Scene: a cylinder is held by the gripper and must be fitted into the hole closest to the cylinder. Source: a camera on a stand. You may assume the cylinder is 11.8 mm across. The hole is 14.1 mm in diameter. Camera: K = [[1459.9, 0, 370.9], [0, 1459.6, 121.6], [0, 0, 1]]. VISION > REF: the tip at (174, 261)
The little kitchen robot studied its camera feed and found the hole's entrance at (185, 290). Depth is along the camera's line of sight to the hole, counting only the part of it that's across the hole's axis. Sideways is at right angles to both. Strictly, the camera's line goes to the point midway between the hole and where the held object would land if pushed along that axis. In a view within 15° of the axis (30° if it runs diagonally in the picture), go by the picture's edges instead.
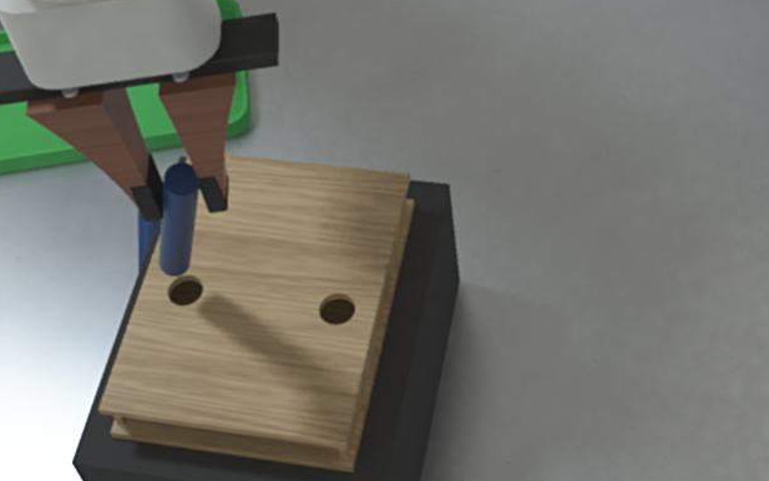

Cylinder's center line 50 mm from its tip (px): (178, 216)
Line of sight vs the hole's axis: 35°
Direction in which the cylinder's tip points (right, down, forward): [-0.15, 0.40, 0.90]
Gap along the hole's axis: 20.5 mm
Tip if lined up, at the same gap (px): (174, 261)
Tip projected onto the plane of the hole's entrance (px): (185, 291)
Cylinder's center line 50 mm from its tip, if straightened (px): (144, 183)
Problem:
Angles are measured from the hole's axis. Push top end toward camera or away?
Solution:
away
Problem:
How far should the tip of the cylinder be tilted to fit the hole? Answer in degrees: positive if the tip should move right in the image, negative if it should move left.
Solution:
+8°
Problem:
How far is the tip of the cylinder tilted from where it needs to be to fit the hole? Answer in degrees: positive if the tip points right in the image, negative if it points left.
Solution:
-8°
